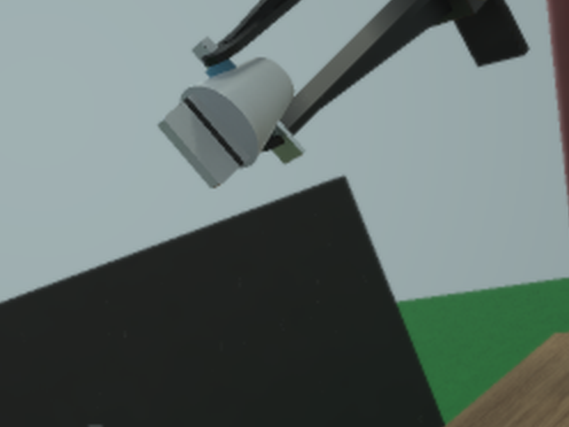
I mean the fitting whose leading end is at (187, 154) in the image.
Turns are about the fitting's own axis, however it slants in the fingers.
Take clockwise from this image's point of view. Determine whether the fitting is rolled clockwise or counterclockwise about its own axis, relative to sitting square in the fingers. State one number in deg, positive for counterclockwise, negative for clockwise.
16.1
